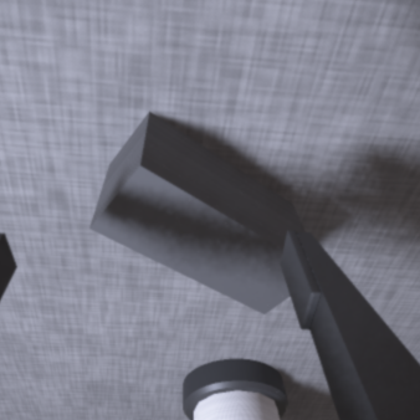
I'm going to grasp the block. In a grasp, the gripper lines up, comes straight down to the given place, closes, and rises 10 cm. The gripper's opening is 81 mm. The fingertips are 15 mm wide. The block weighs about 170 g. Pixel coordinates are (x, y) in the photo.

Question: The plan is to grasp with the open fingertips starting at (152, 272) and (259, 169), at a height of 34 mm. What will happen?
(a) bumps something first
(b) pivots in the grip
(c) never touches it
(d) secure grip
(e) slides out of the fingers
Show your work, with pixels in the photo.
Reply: Way in: clear.
The fingers overlap it by 15 mm from their tips.
Width at the pads: 38 mm
Once gripped, the pads press on it head-on.
Weight: about 170 g
Center of mass: (207, 214), 4 mm horizontally from the middle of where it's gripped
The pads can hold that.
Answer: d
